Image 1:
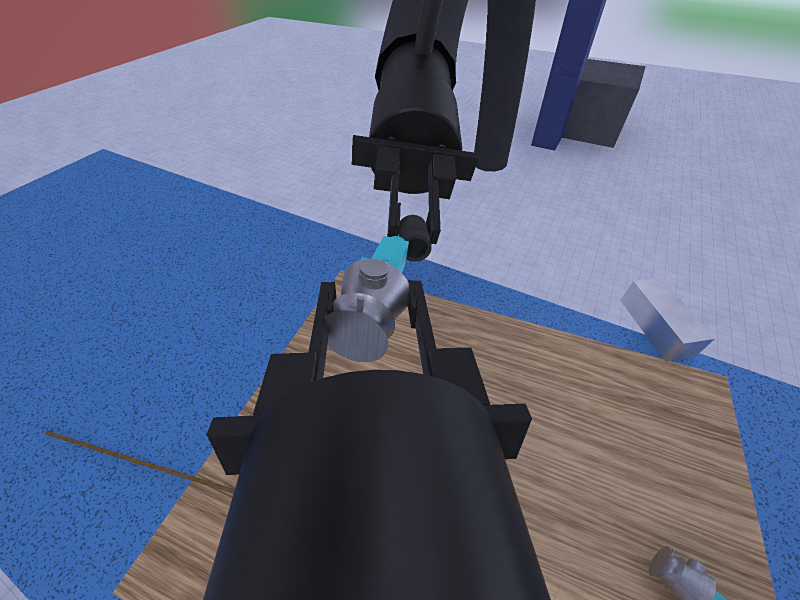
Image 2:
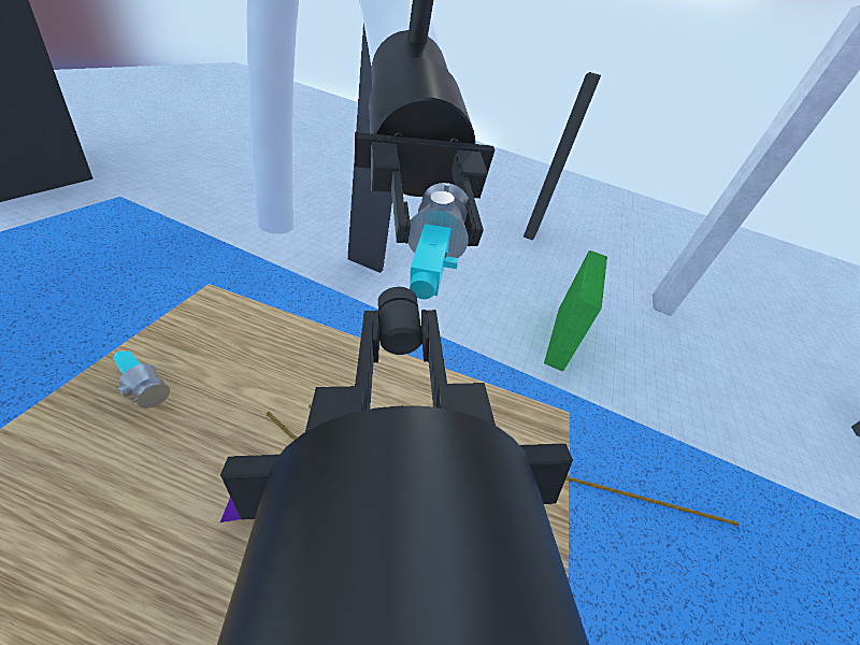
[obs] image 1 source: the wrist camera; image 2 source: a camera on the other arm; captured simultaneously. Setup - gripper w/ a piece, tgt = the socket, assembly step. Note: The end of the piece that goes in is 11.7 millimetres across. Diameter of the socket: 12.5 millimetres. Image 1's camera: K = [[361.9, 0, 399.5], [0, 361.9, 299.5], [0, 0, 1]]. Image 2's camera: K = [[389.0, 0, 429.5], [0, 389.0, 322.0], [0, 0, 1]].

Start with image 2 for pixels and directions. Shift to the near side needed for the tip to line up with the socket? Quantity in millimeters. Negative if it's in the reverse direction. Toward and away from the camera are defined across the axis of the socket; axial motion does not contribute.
-1.8
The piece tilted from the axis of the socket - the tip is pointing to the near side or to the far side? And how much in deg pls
3° to the near side
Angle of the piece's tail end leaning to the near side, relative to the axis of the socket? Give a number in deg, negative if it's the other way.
-3
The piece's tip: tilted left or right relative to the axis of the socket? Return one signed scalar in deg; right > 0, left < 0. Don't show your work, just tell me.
-17
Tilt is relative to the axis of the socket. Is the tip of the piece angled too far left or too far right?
Too far left
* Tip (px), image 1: (397, 245)
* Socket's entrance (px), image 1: (416, 248)
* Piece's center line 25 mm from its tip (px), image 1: (384, 272)
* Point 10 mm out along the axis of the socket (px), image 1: (418, 259)
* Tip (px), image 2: (422, 290)
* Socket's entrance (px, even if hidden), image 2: (397, 300)
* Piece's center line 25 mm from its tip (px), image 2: (431, 255)
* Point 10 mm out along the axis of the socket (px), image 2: (395, 285)
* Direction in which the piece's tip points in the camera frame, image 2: [-0.18, 0.73, -0.66]
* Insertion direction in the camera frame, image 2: [0.13, 0.75, -0.64]
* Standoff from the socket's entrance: 2.8 mm
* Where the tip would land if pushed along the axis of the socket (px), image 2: (422, 294)
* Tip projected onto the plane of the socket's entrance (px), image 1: (396, 242)
